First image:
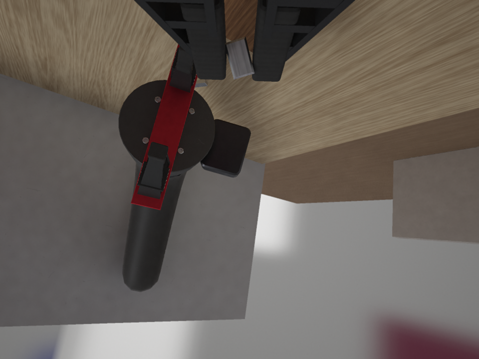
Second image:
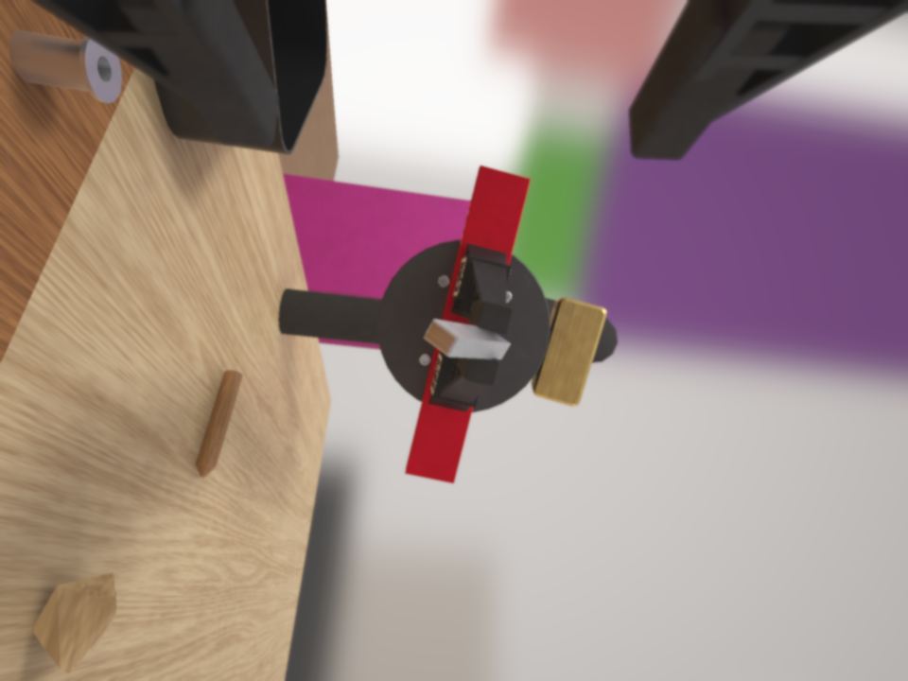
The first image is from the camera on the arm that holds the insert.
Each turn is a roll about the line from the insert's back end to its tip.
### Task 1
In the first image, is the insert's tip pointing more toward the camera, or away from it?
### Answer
Away
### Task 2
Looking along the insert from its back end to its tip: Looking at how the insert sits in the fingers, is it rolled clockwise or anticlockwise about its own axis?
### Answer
Anticlockwise
